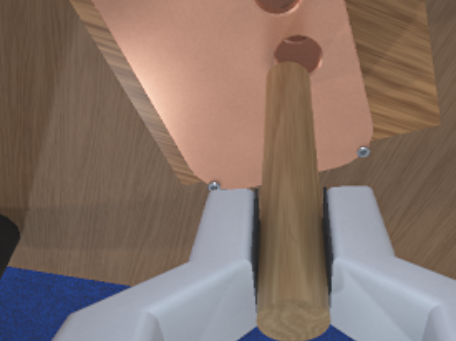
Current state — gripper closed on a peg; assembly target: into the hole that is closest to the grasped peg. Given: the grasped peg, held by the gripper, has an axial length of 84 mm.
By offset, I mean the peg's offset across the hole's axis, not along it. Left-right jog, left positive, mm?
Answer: -3.4 mm

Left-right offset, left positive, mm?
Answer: 3.4 mm

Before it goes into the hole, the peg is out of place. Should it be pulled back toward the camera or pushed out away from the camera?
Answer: Pulled back

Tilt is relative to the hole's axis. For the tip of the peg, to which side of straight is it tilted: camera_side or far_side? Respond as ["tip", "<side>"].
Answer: ["tip", "far_side"]

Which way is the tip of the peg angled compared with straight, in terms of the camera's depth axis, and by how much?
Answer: Away from the camera, 2°

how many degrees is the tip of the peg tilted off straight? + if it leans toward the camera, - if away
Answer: -2°
